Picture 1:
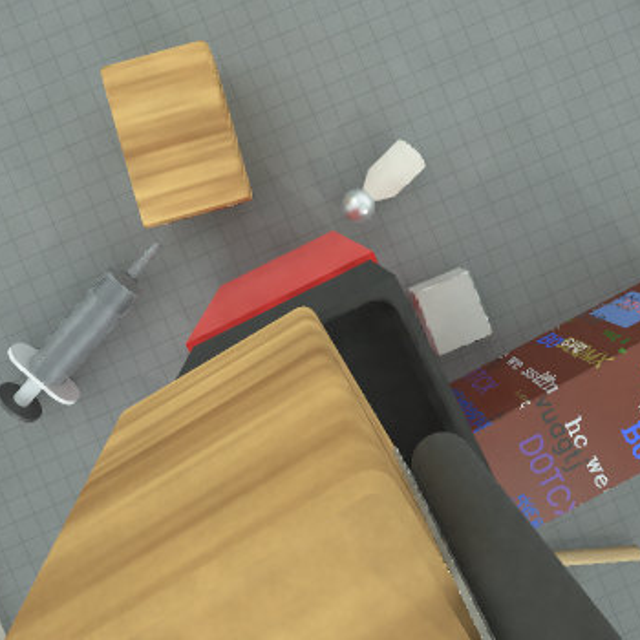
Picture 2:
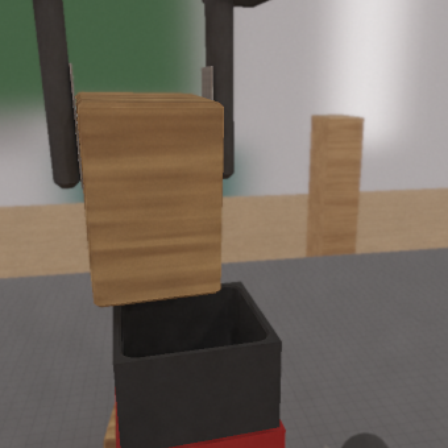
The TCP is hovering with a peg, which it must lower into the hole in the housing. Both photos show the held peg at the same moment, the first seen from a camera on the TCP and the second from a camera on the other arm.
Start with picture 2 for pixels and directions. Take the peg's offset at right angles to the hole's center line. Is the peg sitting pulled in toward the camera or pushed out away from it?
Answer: Pushed out away from the camera, 8.2 mm.
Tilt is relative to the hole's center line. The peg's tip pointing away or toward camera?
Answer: away
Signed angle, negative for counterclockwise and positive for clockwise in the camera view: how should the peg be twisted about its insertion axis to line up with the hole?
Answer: 4.3°
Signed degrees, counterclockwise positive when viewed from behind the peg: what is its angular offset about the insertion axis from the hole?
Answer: +4.3
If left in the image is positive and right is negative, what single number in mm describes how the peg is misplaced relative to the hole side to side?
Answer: +11.6 mm
